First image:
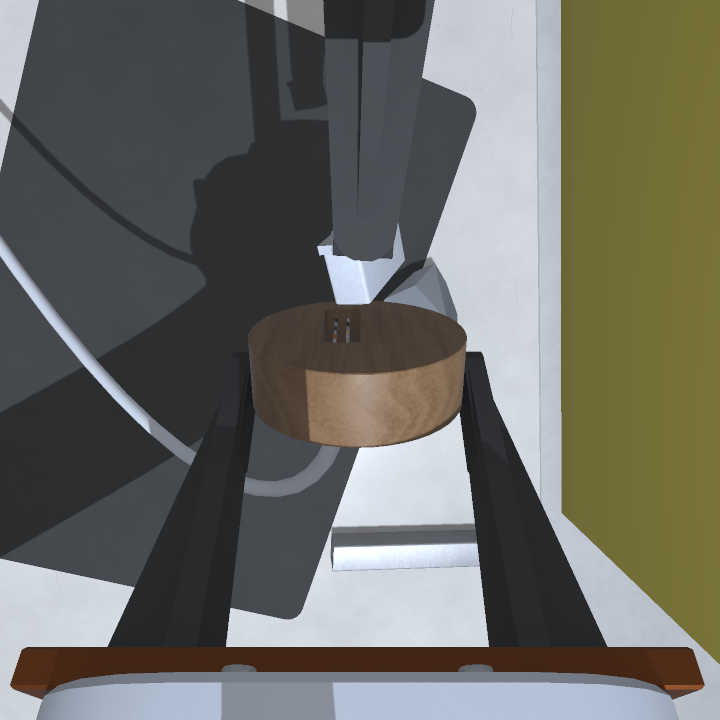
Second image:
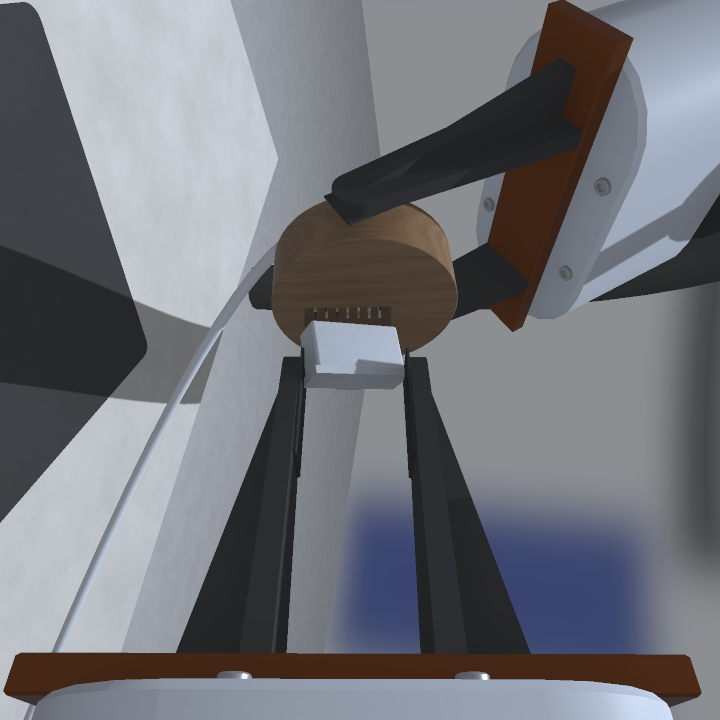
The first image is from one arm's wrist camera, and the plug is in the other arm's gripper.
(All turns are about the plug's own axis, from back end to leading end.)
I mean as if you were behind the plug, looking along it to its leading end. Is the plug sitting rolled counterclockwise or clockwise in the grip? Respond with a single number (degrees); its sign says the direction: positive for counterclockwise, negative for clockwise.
-25
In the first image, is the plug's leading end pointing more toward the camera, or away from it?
Away
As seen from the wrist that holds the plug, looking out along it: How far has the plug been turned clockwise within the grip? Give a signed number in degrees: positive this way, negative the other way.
25
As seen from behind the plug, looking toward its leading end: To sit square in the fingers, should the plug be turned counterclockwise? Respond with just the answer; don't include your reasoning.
Yes
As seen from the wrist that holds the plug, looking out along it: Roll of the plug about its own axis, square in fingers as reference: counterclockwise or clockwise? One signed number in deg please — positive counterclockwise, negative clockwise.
-25
